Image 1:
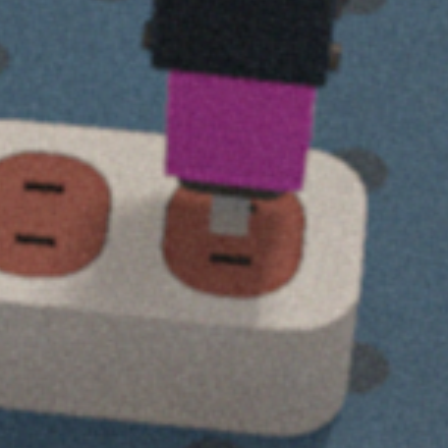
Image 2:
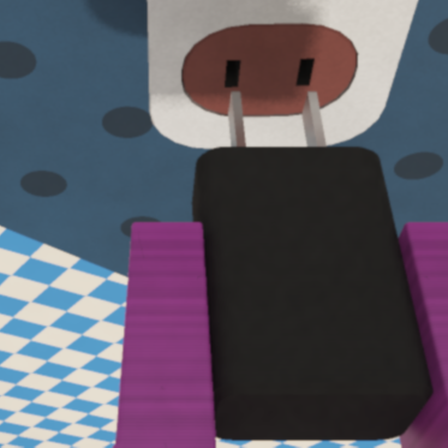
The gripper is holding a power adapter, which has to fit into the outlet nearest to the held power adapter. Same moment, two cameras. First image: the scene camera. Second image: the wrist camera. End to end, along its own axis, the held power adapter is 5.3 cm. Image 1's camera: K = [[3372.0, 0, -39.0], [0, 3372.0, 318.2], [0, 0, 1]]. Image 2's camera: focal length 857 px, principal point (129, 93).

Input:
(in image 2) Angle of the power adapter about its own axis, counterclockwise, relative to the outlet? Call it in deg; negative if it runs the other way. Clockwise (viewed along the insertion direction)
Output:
-1.7
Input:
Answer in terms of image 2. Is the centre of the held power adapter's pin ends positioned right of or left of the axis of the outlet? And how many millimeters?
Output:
0 mm
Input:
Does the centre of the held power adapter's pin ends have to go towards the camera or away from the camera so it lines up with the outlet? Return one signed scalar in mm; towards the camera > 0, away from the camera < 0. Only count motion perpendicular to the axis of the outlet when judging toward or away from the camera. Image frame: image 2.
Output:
-1
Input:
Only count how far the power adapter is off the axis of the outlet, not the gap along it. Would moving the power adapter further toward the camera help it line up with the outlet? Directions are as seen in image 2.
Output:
No
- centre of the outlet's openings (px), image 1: (233, 232)
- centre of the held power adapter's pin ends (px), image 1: (232, 206)
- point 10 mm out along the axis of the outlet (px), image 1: (237, 193)
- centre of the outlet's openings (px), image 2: (268, 73)
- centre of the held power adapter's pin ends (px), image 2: (271, 101)
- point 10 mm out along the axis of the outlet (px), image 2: (274, 117)
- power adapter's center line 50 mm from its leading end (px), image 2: (311, 394)
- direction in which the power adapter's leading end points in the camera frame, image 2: [0.00, -0.77, 0.64]
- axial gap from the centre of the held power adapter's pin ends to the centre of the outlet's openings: 7 mm
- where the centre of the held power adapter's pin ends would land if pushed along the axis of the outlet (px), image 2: (267, 70)
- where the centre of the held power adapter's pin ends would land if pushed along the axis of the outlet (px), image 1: (230, 233)
